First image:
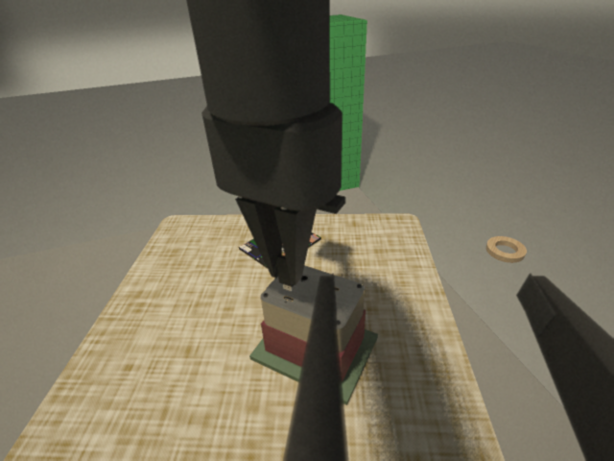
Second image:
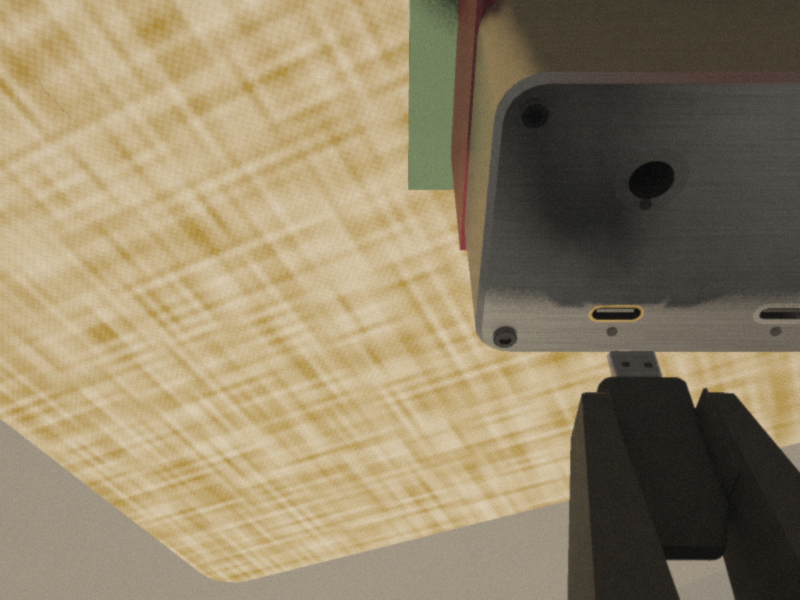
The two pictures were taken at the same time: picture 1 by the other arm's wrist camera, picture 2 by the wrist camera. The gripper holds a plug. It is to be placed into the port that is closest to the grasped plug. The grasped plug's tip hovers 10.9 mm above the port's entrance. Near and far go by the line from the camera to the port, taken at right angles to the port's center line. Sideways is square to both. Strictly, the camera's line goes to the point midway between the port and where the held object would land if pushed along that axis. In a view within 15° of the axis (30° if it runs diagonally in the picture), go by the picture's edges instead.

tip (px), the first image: (287, 288)
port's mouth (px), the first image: (288, 298)
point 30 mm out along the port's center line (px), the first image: (285, 272)
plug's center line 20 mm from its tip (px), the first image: (285, 271)
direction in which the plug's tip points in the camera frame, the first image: [0.07, 0.80, 0.60]
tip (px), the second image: (631, 354)
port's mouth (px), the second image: (616, 313)
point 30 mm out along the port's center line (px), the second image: (659, 449)
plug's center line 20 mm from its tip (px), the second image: (659, 454)
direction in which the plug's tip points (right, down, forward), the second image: [0.01, -0.69, 0.72]
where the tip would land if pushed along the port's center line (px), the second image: (617, 310)
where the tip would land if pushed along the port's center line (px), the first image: (288, 298)
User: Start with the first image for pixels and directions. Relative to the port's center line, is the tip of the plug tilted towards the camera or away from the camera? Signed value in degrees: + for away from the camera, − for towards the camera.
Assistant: 1
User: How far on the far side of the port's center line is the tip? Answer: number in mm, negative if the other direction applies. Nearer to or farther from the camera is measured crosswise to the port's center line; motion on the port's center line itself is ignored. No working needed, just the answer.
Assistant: 0.5
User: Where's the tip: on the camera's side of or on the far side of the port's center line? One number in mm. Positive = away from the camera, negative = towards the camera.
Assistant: 0.5
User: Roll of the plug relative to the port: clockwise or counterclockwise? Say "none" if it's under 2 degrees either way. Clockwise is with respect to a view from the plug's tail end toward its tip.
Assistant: none
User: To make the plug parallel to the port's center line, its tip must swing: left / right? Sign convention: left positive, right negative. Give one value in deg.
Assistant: 2
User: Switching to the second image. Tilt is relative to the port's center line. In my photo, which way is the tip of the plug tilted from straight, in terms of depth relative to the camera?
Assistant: Toward the camera
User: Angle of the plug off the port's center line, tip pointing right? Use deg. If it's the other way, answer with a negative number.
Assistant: 1
